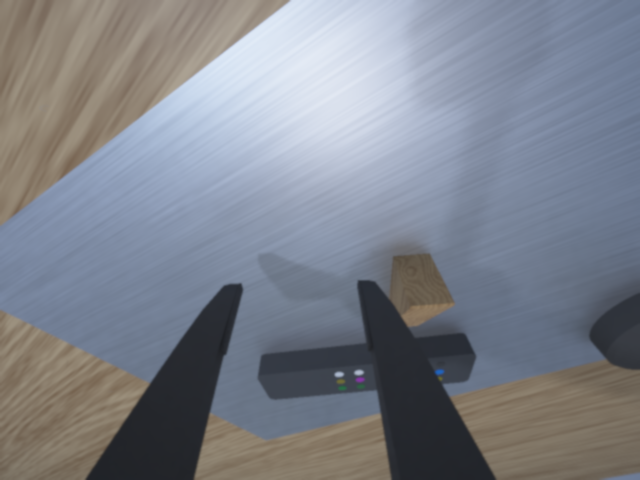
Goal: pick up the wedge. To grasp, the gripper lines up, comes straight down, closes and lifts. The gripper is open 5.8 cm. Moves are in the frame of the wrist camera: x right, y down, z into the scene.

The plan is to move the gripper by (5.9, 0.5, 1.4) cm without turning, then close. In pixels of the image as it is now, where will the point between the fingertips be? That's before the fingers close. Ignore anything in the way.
(407, 288)

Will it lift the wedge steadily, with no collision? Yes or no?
Yes

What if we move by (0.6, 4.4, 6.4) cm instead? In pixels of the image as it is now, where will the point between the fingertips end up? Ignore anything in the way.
(313, 330)
